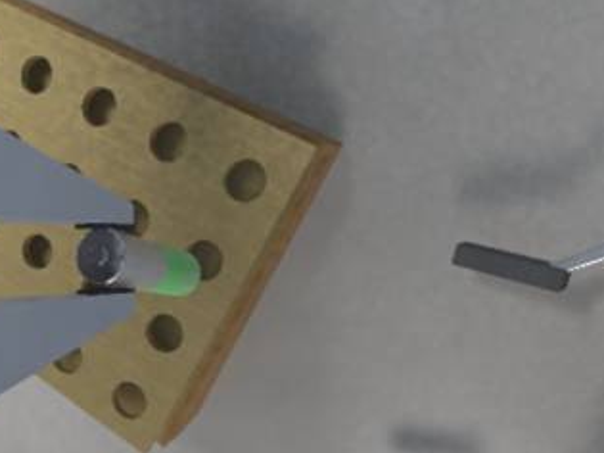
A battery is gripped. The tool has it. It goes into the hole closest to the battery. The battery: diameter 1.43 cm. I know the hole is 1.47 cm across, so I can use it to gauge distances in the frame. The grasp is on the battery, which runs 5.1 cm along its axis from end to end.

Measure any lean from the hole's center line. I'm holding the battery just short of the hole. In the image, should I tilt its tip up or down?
Up
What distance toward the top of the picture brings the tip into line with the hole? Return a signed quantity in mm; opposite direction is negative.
2.0
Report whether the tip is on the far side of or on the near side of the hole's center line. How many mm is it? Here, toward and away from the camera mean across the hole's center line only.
0.2 mm to the near side
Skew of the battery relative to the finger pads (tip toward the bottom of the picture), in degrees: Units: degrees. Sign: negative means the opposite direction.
6.6
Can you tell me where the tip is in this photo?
(179, 273)
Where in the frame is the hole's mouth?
(202, 260)
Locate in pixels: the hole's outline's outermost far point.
(183, 265)
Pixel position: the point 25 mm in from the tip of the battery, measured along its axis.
(144, 265)
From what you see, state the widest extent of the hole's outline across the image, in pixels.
42
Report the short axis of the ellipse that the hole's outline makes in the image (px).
40
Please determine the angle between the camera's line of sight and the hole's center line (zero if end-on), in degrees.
18.2
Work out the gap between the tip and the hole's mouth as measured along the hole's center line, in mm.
26.6
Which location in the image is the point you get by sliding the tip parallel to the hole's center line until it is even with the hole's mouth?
(204, 265)
